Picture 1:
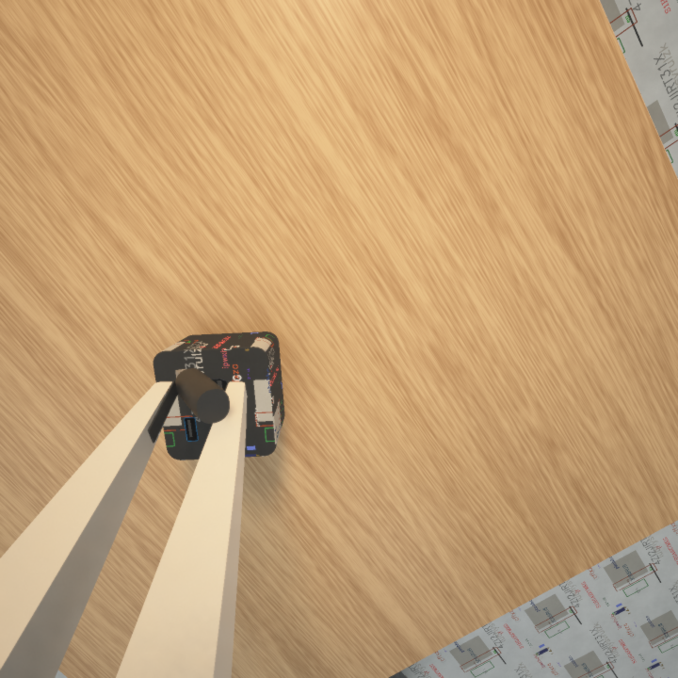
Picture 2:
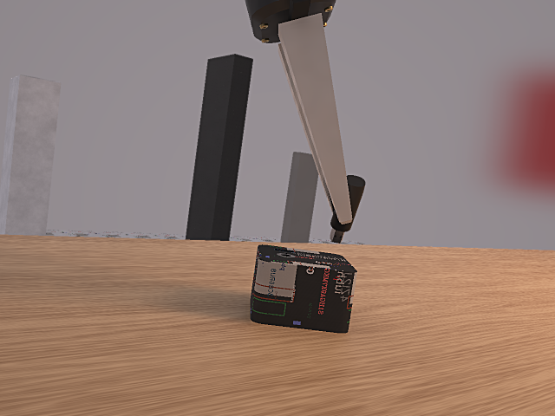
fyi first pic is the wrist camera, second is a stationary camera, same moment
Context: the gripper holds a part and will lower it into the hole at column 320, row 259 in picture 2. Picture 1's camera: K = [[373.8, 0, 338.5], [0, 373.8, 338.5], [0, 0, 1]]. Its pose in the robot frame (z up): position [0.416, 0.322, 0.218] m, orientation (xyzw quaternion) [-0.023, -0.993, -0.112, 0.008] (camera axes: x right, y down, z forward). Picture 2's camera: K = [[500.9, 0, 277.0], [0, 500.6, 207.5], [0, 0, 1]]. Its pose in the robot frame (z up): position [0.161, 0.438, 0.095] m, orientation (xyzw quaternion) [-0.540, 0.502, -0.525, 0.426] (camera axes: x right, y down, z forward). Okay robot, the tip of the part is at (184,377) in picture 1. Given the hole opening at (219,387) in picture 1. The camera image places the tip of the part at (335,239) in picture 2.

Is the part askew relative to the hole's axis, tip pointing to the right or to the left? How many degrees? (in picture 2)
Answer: Left, 7 degrees
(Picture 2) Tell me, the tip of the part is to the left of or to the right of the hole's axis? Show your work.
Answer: Tip at (335,239), hole at (320,259)
Gap along the axis ≈ 12.8 mm
Pushed straight in, it lands at (333,258)
Its miss has a component of 12.2 px to the right
Scale that way ≈ 1.55 px/mm
Offset = 12.2 / 1.55 = 7.9 mm
So: Right
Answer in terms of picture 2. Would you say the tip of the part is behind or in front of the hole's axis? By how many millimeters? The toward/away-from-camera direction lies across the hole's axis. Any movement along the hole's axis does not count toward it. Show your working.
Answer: Picture 2: tip at (335,239), hole at (320,259)
Picture 1: tip at (184,377), hole at (219,387)
Let g be the gap along the axis, d the offset away from picture 2's camera, and s the offset to the right in picture 2
s ≈ 7.9 mm
In picture 2 it looks 14.9 mm out along the axis: 0.98 g + 0.18 d = 14.9
In picture 1 it looks -15.3 mm across the axis (right is positive): -0.84 d - 0.54 s = -15.3
Solving: g = 12.8 mm, d = 13.1 mm
So: Behind, 13.1 mm
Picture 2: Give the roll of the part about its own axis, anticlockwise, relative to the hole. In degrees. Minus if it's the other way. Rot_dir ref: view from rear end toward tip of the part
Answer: -3
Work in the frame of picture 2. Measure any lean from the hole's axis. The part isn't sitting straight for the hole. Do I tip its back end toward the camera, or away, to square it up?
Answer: Away
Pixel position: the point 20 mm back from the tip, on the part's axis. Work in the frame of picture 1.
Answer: (194,387)
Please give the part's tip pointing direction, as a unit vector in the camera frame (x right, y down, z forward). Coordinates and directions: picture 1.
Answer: [-0.56, -0.13, 0.82]
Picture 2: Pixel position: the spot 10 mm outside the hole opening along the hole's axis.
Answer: (322,244)
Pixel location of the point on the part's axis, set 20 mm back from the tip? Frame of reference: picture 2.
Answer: (343,216)
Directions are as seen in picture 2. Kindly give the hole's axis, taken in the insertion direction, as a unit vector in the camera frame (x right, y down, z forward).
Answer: [-0.14, 0.99, 0.09]
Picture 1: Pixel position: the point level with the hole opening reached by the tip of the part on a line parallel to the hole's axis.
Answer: (194,369)
